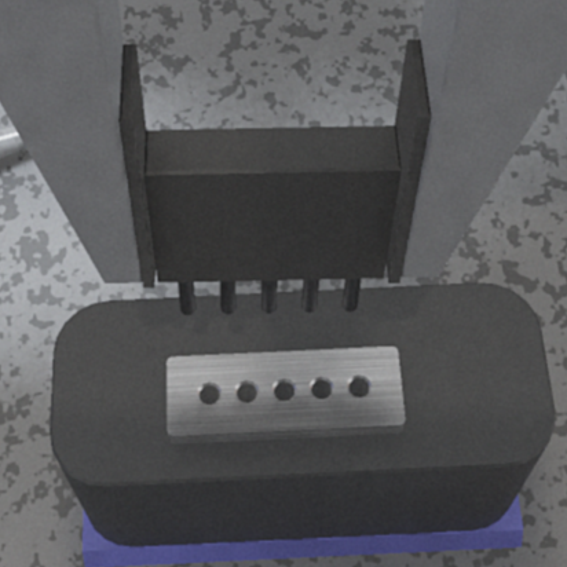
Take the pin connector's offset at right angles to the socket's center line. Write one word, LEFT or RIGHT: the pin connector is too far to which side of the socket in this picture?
LEFT
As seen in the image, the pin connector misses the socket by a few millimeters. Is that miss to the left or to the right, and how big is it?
To the left, 2 mm
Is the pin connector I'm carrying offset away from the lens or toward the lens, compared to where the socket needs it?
It's offset away from the lens.
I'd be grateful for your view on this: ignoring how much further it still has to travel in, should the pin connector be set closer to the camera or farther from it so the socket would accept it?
closer
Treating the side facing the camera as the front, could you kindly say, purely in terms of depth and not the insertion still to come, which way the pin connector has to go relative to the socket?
Toward the front
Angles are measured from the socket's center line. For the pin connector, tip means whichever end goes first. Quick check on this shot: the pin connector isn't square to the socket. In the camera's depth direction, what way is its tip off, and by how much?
Toward the camera, 6°
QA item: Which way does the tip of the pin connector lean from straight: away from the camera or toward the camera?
The tip leans 6° toward the camera.
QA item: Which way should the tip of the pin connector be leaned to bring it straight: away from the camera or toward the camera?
The tip should be leaned 6° away from the camera.
